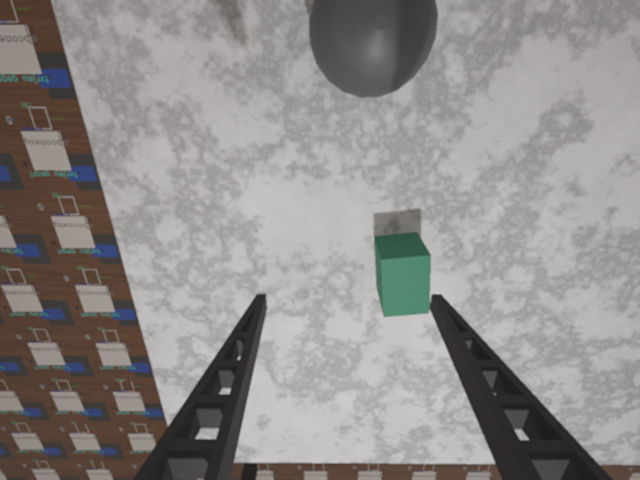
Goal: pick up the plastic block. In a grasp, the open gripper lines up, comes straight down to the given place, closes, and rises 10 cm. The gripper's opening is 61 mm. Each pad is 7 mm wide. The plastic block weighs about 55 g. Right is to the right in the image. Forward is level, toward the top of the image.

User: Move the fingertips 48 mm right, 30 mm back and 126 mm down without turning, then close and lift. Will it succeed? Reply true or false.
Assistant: false

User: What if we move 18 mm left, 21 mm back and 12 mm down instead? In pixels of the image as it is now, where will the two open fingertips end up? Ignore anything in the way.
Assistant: (232, 324) and (375, 325)

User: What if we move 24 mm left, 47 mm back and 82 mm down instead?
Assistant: (251, 285) and (346, 285)

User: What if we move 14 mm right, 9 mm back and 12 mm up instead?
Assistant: (303, 342) and (476, 343)

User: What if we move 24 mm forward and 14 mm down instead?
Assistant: (267, 225) and (428, 225)

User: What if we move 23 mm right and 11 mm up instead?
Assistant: (328, 320) and (505, 320)

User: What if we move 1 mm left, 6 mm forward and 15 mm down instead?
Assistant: (269, 267) and (420, 267)

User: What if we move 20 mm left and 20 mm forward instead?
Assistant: (206, 252) and (381, 252)

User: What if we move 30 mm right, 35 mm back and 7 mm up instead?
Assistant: (344, 382) and (498, 383)
